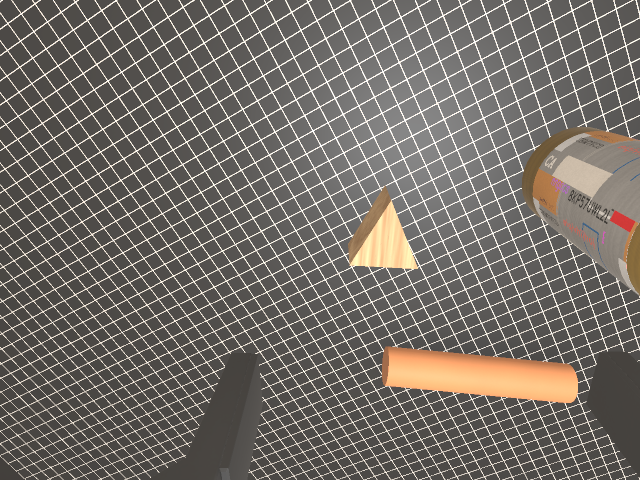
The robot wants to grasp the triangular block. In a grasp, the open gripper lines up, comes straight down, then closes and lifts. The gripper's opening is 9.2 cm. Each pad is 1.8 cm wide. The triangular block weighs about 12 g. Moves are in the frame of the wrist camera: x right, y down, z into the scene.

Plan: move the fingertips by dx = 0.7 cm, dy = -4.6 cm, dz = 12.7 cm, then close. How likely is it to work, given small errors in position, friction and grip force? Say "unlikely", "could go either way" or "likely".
likely
